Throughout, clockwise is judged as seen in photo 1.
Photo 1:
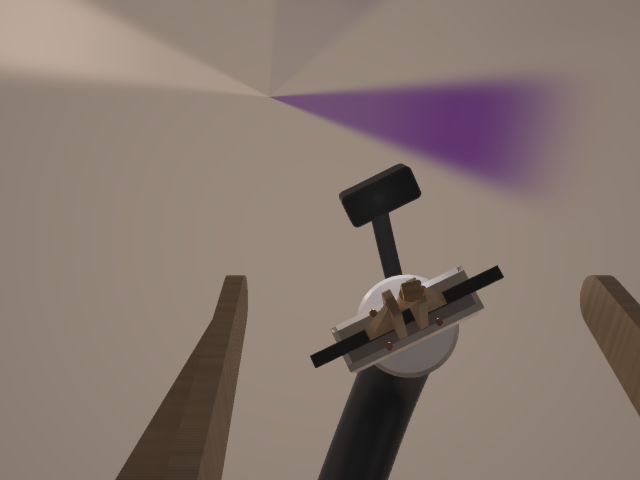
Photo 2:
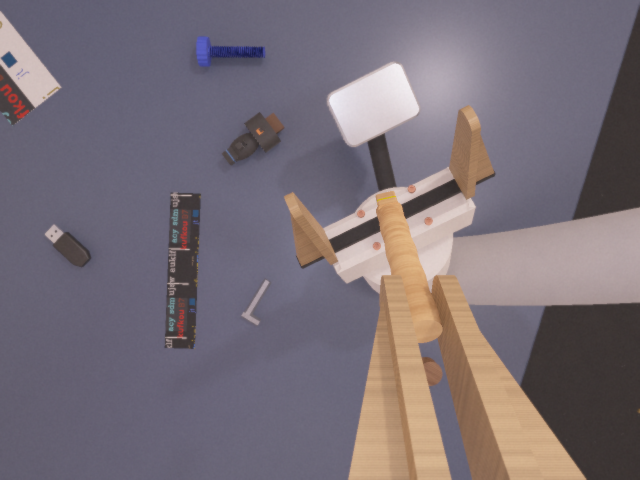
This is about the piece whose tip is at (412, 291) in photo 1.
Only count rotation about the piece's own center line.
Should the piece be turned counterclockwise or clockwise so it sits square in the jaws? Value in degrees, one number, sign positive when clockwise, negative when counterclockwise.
-13.9
